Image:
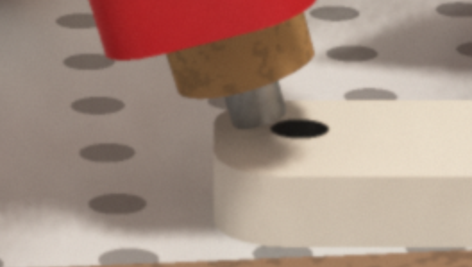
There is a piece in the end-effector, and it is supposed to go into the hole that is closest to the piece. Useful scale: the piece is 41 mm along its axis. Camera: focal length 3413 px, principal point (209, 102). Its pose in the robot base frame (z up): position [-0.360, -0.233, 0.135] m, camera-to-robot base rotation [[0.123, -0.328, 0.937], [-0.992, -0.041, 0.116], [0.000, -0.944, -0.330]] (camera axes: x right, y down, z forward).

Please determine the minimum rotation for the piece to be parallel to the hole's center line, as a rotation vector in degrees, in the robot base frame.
[16, 0, 0]
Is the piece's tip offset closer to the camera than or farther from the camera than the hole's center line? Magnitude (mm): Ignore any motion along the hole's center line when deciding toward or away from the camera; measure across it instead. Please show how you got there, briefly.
Tip at (260, 118), hole at (299, 128)
Gap along the axis ≈ 1.0 mm
Pushed straight in, it lands at (259, 126)
Its miss has a component of 1.7 px farther from the camera
Scale that way ≈ 3.06 px/mm
Offset = 1.7 / 3.06 = 0.6 mm
So: Farther, 0.6 mm
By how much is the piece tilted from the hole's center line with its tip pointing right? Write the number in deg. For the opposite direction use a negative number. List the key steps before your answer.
Tip at (260, 118)
10 mm back along its center line: (235, 34)
If it were straight, that would be at (260, 32)
The difference has a component of 25.2 px left
At about 9.13 px/mm, that's 25.2 / 9.13 = 2.8 mm
Its upper end leans asin(2.8 / 10) = 16° that way, so its tip points right
So: +16
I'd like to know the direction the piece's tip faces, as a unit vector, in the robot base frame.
[0.00, -0.28, -0.96]
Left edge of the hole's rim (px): (270, 128)
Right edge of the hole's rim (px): (329, 129)
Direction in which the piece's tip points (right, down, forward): [0.28, 0.92, 0.28]
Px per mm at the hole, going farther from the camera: 3.1
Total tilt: 16°
